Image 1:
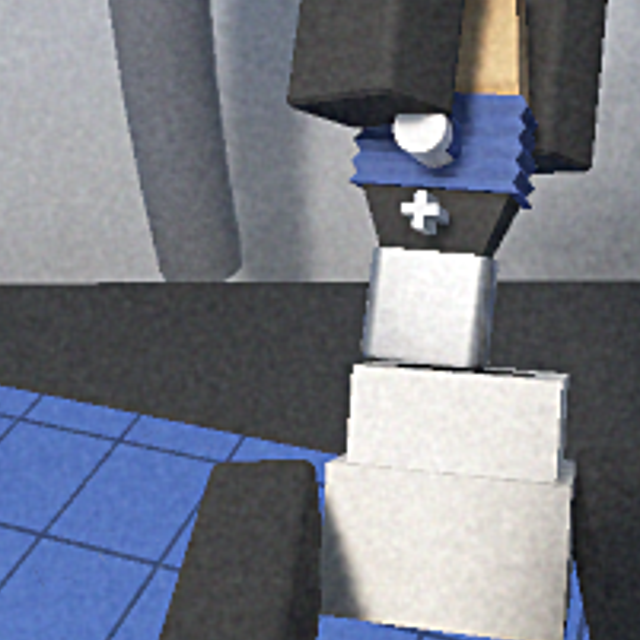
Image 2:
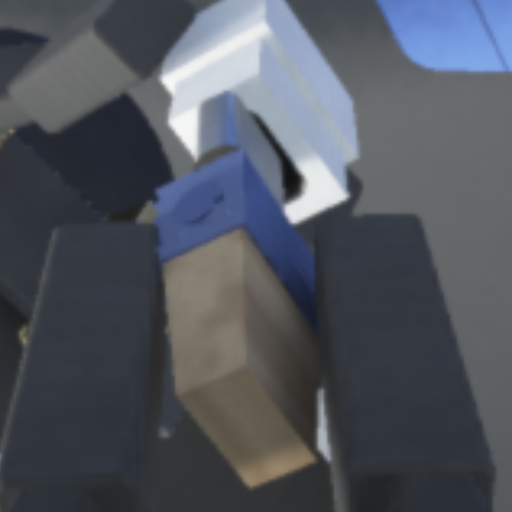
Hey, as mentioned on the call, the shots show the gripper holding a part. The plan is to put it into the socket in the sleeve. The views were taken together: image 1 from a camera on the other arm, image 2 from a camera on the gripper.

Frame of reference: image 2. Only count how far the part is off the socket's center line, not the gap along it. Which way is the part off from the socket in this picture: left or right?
left

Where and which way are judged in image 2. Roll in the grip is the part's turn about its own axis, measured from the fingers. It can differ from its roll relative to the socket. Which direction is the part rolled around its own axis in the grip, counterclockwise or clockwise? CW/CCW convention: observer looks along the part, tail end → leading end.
Counterclockwise

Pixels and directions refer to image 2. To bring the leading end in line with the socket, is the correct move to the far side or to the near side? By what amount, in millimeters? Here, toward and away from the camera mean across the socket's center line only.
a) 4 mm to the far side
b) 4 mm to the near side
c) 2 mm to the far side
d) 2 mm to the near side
a

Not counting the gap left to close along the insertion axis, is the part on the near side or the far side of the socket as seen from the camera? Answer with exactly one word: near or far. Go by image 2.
near

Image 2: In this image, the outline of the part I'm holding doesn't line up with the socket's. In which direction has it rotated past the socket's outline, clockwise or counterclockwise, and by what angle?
Clockwise, 4°.

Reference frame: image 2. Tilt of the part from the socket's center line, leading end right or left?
Left
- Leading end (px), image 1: (423, 362)
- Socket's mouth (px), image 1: (465, 370)
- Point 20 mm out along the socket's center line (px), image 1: (477, 182)
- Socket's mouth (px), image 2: (259, 160)
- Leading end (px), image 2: (239, 135)
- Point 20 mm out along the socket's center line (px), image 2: (254, 271)
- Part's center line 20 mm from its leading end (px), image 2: (242, 245)
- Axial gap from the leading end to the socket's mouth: 0 mm
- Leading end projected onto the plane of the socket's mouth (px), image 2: (239, 133)
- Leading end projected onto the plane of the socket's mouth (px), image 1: (423, 366)
